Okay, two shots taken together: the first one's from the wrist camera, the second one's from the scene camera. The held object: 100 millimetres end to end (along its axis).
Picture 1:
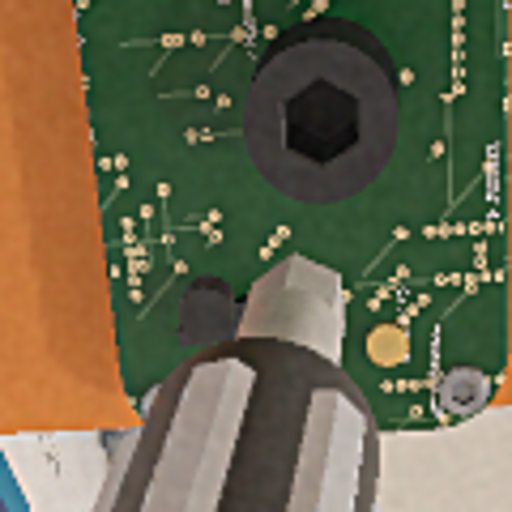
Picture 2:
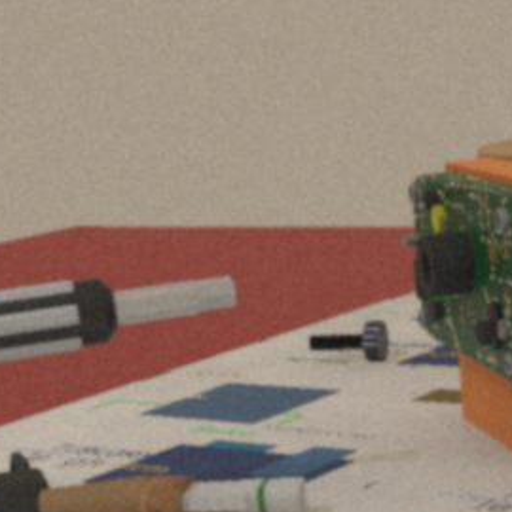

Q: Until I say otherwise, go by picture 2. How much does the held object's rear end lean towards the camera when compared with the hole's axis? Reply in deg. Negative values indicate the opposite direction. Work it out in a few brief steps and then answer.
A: If it were straight, the held object would be seen about 80° from end-on
It's seen about 82° from end-on
Its rear end leans 82 - 80 = 2° farther from the camera, so its tip points closer to the camera
Answer: -2
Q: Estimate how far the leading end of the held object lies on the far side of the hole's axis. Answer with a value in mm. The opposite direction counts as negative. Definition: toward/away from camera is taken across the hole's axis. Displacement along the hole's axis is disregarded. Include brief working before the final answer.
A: Picture 2: tip at (233, 290), hole at (425, 267)
Picture 1: tip at (299, 302), hole at (320, 123)
Let g be the gap along the axis, d the offset away from picture 2's camera, and s the offset downward in picture 2
s ≈ -0.1 mm
In picture 2 it looks 49.7 mm out along the axis: 0.96 g + 0.27 d = 49.7
In picture 1 it looks 14.1 mm out along the axis: 0.25 g - 0.9 d + 0.36 s = 14.1
Solving: g = 52.1 mm, d = -1.2 mm
Answer: -1.2
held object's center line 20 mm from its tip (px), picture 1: (278, 384)
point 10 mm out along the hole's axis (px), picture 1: (316, 149)
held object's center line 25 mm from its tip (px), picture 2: (138, 305)
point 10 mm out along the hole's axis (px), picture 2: (389, 272)
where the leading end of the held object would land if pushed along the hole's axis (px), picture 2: (426, 267)
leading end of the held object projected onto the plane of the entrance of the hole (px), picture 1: (324, 136)
